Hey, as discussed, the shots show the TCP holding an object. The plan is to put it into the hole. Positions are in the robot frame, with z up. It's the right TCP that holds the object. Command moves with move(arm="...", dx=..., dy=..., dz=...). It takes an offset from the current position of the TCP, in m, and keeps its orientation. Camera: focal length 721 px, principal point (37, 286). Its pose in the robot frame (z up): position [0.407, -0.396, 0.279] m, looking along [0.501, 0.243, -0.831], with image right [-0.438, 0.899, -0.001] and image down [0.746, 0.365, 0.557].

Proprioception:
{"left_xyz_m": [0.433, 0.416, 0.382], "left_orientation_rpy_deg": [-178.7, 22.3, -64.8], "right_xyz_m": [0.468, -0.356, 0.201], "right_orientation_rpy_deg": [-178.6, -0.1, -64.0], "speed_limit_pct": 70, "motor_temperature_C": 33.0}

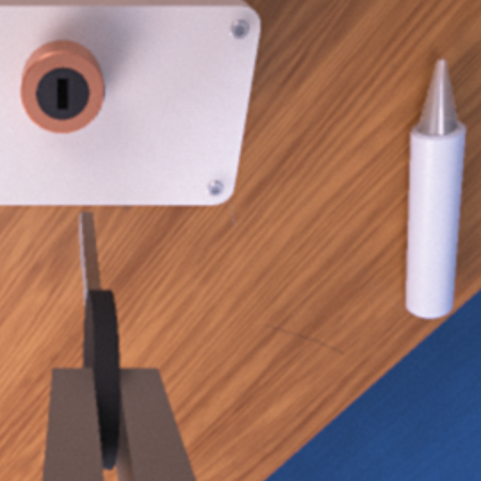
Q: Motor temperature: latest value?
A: 33.0 C
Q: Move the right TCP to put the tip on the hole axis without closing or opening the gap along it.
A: move(arm="right", dx=-0.006, dy=-0.007, dz=0.000)
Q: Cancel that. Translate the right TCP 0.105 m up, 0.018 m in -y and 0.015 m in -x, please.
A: move(arm="right", dx=-0.015, dy=-0.018, dz=0.105)
